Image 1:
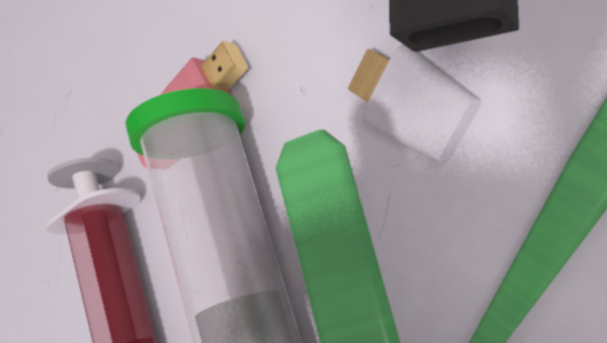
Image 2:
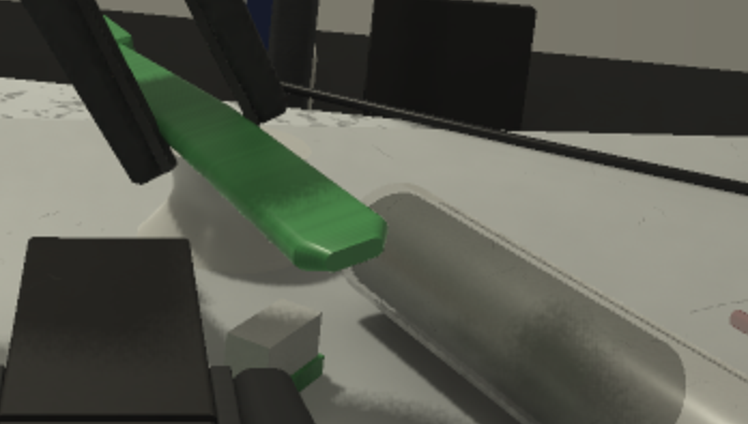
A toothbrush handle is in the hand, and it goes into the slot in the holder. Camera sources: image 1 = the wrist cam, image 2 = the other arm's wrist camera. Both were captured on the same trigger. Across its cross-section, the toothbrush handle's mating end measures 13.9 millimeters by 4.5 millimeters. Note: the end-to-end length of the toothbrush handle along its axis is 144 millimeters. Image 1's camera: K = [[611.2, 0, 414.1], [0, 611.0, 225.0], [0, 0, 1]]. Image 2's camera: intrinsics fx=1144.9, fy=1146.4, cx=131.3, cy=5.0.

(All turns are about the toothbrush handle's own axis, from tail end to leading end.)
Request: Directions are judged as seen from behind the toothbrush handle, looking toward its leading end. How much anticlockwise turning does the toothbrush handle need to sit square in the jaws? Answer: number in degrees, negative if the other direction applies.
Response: -17
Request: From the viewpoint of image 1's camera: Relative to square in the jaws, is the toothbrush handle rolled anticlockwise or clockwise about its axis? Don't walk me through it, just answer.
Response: anticlockwise
